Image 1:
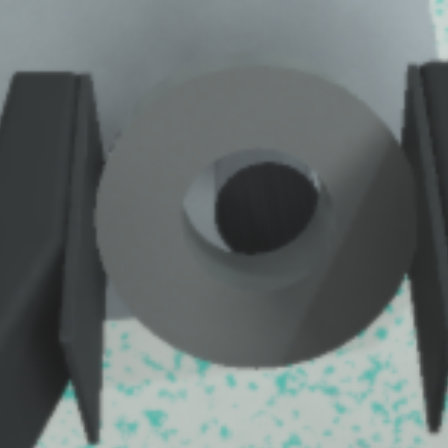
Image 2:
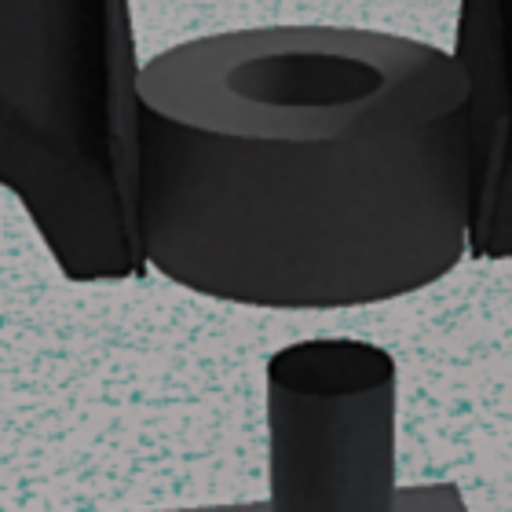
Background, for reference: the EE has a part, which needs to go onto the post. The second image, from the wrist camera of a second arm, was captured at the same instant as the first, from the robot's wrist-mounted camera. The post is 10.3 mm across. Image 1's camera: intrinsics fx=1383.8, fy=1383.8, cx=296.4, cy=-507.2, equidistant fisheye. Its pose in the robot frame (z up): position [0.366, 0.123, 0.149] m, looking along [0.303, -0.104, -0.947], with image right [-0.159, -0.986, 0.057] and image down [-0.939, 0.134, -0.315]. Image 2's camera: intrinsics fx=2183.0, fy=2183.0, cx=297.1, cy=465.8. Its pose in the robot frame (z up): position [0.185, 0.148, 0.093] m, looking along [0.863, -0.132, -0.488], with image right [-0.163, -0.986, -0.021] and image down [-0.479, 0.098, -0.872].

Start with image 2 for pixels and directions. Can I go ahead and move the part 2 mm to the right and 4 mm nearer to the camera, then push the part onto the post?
Yes. It's already straight, so go ahead.
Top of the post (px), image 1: x=268, y=213
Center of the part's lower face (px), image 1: x=250, y=190
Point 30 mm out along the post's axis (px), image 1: x=283, y=290
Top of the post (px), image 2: x=330, y=366
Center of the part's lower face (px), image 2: x=304, y=241
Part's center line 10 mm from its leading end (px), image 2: x=304, y=121
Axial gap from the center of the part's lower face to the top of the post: 9 mm
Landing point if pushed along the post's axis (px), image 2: x=306, y=344
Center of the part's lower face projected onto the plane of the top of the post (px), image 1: x=248, y=173
